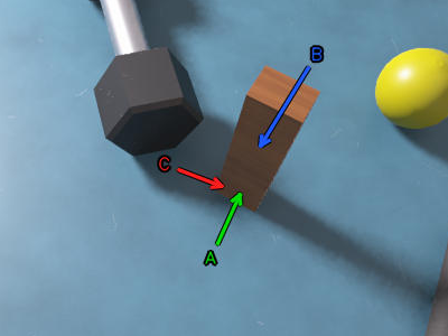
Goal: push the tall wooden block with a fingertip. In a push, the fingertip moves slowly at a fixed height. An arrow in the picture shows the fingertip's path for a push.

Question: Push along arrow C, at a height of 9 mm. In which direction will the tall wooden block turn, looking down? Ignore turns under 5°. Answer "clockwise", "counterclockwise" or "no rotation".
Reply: counterclockwise
